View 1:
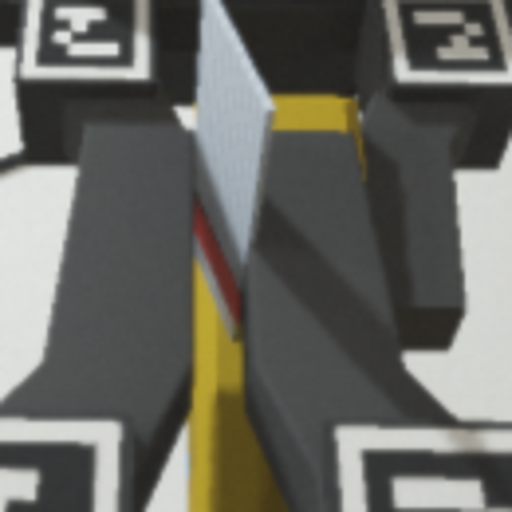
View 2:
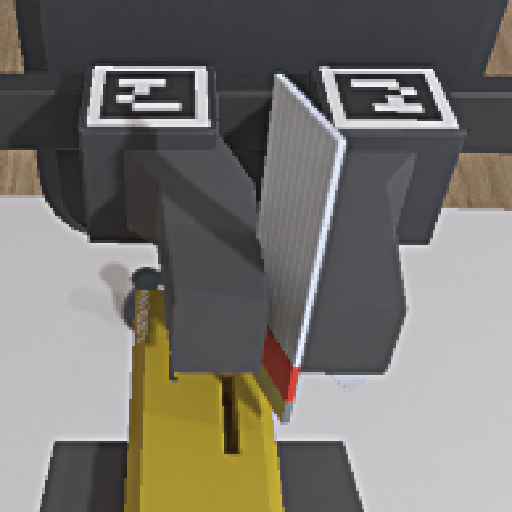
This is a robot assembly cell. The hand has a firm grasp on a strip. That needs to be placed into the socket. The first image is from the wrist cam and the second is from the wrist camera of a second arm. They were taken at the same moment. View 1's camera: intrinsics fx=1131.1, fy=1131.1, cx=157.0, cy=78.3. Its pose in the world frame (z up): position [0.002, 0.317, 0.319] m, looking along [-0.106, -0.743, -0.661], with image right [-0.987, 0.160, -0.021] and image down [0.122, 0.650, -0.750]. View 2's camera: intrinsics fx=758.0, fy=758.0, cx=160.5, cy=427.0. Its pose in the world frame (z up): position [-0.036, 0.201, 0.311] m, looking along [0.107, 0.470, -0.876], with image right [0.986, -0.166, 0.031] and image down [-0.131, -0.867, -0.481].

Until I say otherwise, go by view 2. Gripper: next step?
Twist the strip 21° clockwise, as seen from its tail end. Move the strip 3.9 mm left and 2.7 mm towards the camera. Then push it straight in.

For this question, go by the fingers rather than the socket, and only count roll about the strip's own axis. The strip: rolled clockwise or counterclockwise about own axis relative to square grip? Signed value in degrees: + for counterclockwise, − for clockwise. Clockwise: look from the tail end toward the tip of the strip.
21

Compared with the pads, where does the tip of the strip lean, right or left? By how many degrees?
0°
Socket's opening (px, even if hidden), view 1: (255, 280)
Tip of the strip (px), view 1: (213, 287)
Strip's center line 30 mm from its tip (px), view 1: (232, 104)
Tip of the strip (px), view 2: (264, 388)
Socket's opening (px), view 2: (229, 411)
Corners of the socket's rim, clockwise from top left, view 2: (220, 374), (233, 374), (238, 452), (224, 452)
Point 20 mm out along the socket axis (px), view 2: (242, 289)
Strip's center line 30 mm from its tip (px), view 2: (297, 176)
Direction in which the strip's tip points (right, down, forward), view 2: [0.00, 0.63, 0.78]
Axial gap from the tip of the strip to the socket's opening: 2.2 mm
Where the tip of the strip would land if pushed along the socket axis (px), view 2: (262, 399)
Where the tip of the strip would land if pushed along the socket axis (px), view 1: (212, 297)
